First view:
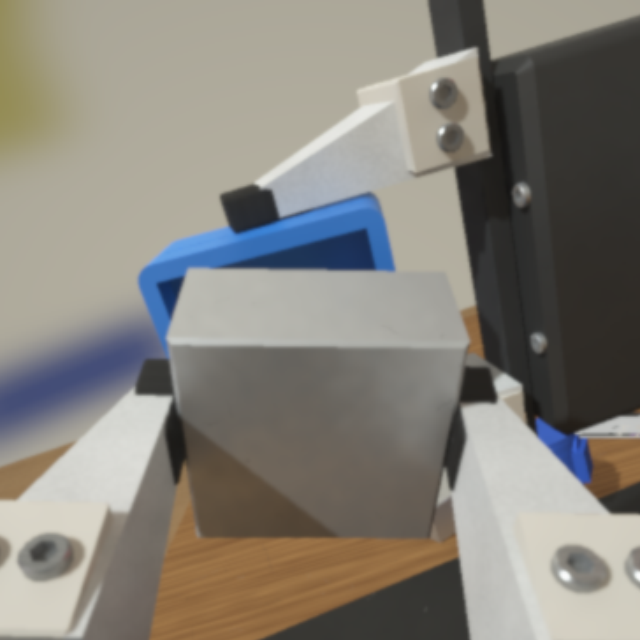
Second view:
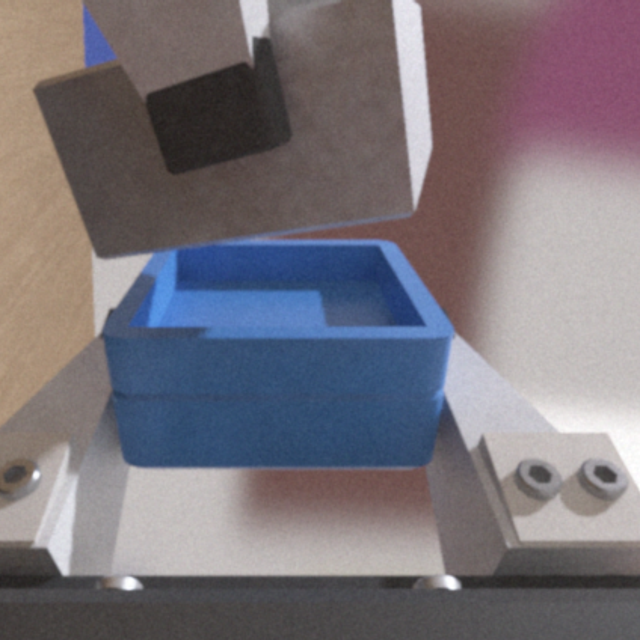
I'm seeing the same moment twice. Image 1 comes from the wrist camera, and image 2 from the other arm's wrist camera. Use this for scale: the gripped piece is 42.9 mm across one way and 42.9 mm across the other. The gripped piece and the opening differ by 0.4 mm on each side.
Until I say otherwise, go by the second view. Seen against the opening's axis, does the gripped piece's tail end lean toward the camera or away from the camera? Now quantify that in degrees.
0°
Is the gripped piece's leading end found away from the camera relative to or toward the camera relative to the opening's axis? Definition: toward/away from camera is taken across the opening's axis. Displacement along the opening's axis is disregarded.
toward
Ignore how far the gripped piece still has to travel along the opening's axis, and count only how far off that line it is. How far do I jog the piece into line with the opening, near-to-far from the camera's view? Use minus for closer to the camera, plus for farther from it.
+6.7 mm
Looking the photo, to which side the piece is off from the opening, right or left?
Right
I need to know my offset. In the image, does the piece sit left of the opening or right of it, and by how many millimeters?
Right of it, 1.2 mm
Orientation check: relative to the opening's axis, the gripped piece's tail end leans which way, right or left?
left
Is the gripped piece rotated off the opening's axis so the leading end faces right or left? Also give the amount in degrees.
12° right
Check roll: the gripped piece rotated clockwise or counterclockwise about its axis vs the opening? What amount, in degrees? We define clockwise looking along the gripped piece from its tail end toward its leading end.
16° clockwise
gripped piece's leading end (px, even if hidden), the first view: (315, 372)
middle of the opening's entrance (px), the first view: (289, 356)
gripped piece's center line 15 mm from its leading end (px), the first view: (315, 423)
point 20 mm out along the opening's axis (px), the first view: (280, 396)
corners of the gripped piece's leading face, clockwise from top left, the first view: (193, 270), (440, 273), (411, 454), (214, 452)
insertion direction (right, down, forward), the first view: [0.04, -0.47, 0.88]
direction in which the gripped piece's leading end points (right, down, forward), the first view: [-0.01, -0.64, 0.77]
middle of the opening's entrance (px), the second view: (277, 277)
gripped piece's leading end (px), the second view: (285, 199)
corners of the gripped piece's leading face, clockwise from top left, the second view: (105, 260), (215, 190), (427, 152), (409, 217)
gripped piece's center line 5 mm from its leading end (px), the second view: (278, 167)
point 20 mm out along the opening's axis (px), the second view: (277, 161)
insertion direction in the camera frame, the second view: [0.00, 0.89, 0.46]
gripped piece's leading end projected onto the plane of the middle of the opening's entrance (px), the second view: (284, 290)
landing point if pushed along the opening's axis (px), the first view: (318, 344)
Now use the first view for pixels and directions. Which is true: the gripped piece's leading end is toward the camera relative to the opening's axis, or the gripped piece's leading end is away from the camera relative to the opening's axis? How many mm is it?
3.8 mm toward
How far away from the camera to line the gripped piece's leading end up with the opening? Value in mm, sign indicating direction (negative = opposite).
3.8
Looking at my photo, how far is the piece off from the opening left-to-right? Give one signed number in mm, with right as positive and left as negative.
+5.6 mm
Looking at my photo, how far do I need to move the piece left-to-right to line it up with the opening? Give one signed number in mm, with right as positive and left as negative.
-5.6 mm
